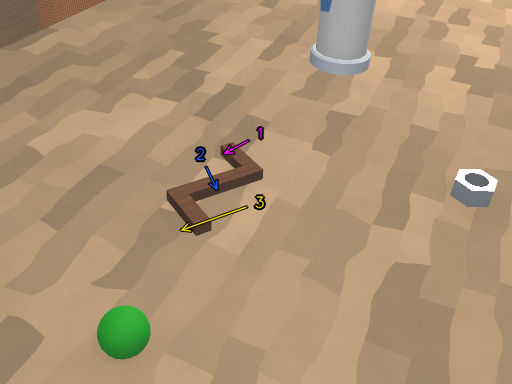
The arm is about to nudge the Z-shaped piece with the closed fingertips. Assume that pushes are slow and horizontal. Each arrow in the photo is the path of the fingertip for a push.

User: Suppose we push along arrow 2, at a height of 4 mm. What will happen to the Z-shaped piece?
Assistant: It slides along with almost no turn.
